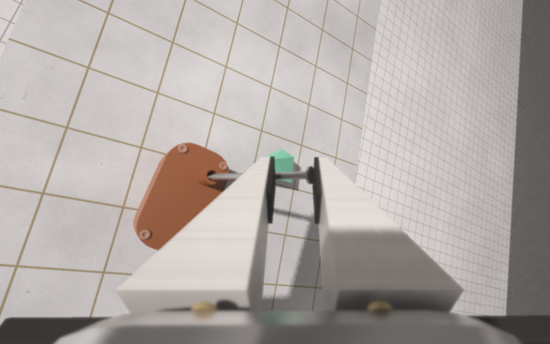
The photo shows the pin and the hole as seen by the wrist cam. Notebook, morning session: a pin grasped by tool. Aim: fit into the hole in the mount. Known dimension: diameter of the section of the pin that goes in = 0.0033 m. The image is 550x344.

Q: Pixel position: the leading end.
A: [207, 177]

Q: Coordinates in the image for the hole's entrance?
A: [212, 175]

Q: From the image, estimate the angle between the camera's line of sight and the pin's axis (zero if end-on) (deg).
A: 45°

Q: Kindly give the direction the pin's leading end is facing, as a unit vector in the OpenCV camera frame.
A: [-0.89, 0.02, 0.45]

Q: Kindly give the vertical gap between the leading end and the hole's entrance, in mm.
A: 3 mm

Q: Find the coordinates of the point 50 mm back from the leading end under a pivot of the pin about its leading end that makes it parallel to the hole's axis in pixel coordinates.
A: [245, 166]

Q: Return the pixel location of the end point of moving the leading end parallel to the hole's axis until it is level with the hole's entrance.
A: [205, 177]

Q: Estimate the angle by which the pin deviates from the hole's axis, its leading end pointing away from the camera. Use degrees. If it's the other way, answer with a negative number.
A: -29

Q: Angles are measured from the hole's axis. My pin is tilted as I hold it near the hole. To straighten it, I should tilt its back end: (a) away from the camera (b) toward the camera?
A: b

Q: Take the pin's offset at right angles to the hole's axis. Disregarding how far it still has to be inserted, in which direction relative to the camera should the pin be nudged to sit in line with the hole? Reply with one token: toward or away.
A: away

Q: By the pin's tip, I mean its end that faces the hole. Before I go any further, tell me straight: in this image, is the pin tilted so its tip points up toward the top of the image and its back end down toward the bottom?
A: Yes

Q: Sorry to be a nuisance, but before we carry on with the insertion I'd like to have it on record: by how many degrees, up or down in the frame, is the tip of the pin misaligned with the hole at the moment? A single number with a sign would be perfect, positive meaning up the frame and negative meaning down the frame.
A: +11°

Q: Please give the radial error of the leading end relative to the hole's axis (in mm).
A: 4 mm
